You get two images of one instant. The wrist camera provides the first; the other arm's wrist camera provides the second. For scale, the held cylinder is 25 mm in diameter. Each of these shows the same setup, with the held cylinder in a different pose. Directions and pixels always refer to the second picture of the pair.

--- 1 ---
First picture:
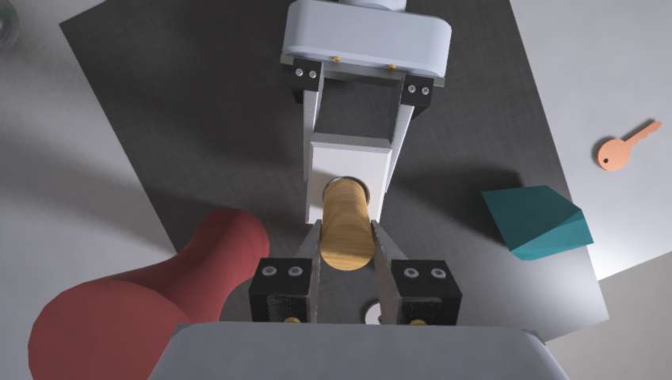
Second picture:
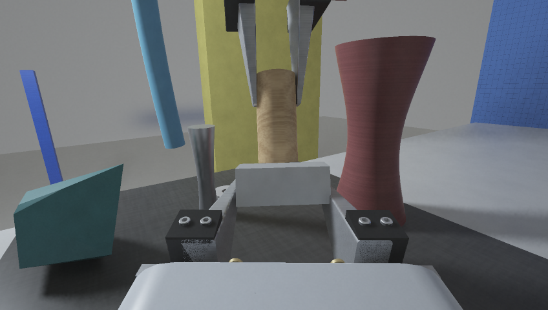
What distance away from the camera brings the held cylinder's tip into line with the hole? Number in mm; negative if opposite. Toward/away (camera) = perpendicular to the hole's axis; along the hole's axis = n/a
-0.1
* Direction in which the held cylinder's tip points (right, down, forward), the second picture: [0.04, 1.00, 0.01]

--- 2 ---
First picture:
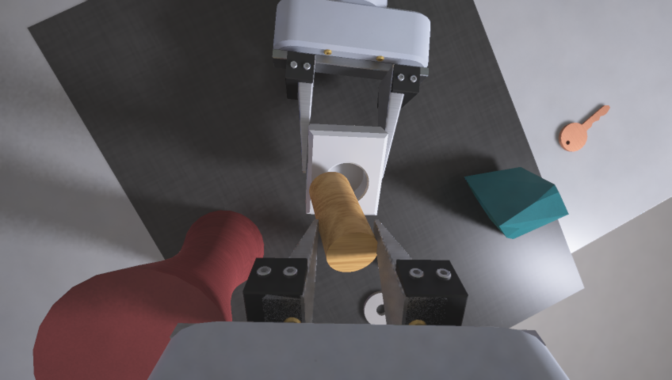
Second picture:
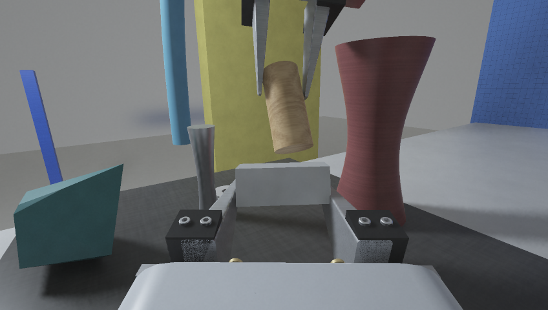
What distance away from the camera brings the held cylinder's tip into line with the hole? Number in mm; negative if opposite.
-1.6
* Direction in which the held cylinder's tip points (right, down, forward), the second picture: [0.16, 0.97, -0.19]

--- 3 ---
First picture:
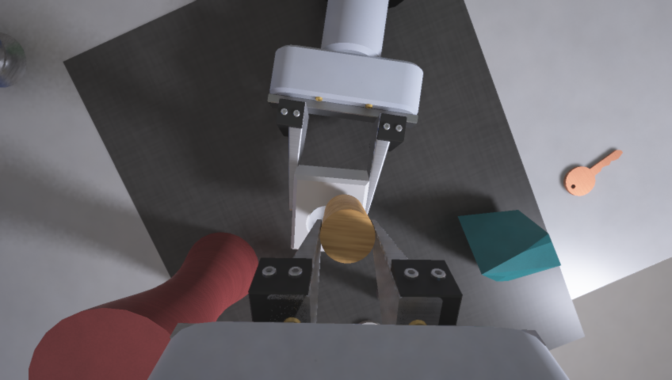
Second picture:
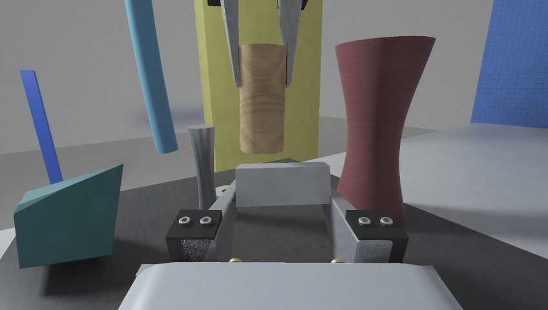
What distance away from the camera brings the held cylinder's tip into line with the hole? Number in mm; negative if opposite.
14.0
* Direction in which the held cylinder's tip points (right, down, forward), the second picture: [-0.01, 0.97, 0.26]

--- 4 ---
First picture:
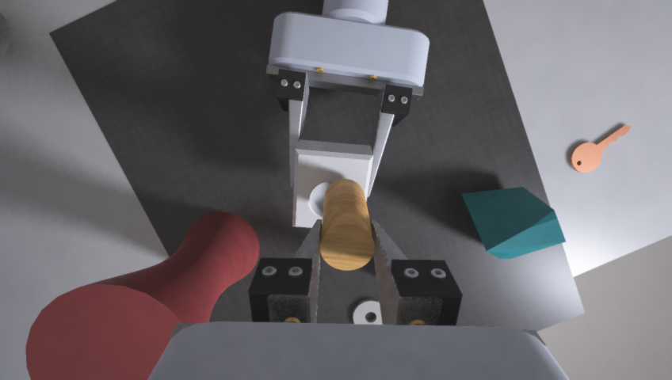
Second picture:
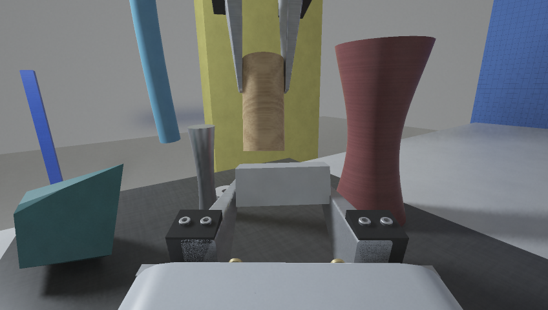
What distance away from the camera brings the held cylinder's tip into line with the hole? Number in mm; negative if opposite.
7.9
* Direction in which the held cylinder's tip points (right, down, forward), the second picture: [0.01, 1.00, 0.01]

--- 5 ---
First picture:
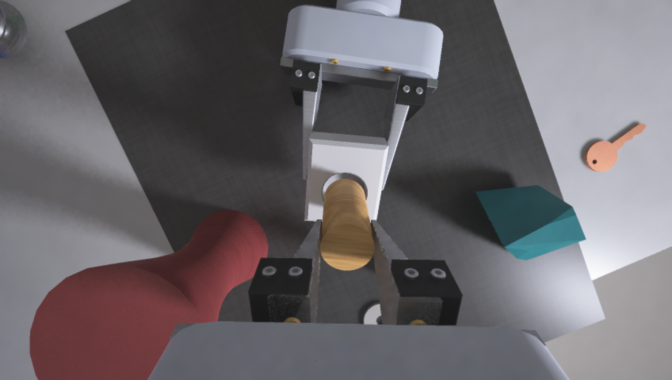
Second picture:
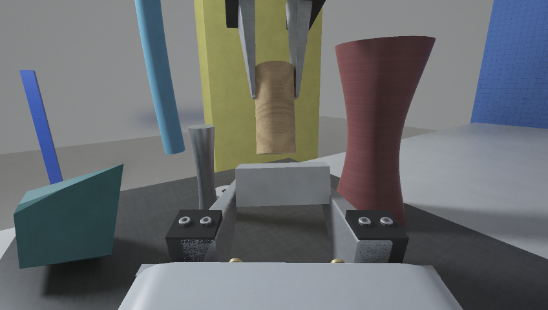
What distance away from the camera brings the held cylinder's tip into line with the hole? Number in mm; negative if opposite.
0.0
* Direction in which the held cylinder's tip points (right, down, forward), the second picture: [0.03, 1.00, -0.04]
